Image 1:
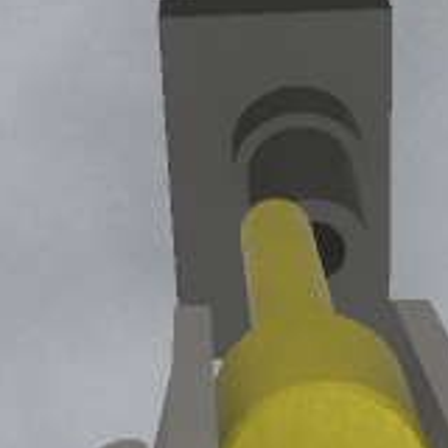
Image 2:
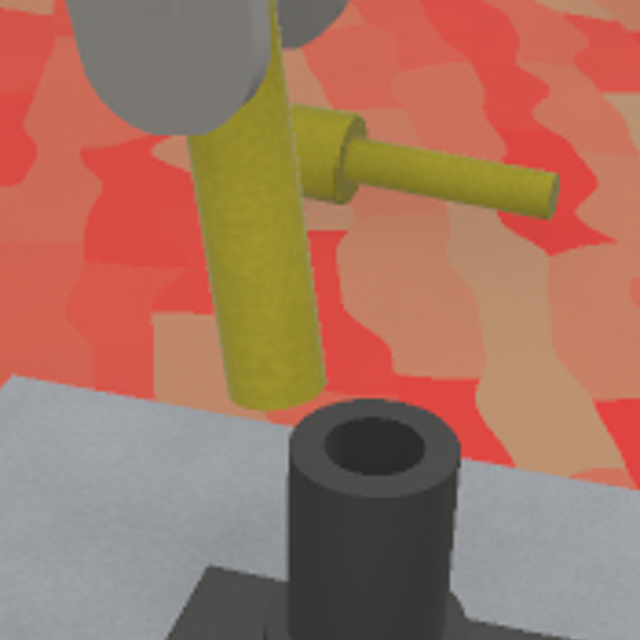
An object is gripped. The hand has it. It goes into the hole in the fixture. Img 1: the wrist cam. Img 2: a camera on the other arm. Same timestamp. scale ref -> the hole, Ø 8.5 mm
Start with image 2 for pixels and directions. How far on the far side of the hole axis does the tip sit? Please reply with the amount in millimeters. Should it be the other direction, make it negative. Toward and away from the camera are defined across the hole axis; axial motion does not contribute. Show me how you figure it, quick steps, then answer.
Image 2: tip at (277, 386), hole at (374, 445)
Image 1: tip at (275, 232), hole at (310, 251)
Let g be the gap along the axis, d the offset away from image 2's camera, and s the offset to the right in image 2
s ≈ -8.1 mm
In image 2 it looks 4.4 mm out along the axis: 0.82 g + 0.57 d + 0.02 s = 4.4
In image 1 it looks -3.6 mm across the axis (right is positive): 0.98 d + 0.18 s = -3.6
Solving: g = 7.1 mm, d = -2.2 mm
Answer: -2.2
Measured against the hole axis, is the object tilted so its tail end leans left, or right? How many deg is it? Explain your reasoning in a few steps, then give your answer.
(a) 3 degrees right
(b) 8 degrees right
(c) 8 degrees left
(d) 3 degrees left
Tip at (277, 386)
20 mm back along its center line: (242, 151)
If it were straight, that would be at (277, 157)
The difference has a component of 36.4 px left
At about 13.49 px/mm, that's 36.4 / 13.49 = 2.7 mm
Its tail end leans asin(2.7 / 20) = 8° that way, so its tip points right
Answer: c
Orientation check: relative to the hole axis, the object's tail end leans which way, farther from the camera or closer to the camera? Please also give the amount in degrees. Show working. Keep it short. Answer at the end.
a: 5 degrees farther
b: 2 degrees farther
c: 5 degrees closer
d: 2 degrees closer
If it were straight, the object would be seen about 57° from end-on
It's seen about 62° from end-on
Its tail end leans 62 - 57 = 5° farther from the camera, so its tip points closer to the camera
Answer: a
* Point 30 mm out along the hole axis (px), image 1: (332, 419)
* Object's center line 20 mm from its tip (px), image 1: (291, 312)
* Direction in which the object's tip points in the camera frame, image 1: [-0.01, -0.22, 0.98]
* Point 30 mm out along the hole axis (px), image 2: (388, 111)
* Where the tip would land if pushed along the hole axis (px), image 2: (276, 458)
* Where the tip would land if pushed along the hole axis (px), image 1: (273, 200)
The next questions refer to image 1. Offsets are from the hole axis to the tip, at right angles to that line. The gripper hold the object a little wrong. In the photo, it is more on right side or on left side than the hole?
Left side
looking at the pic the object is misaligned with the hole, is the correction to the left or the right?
to the right
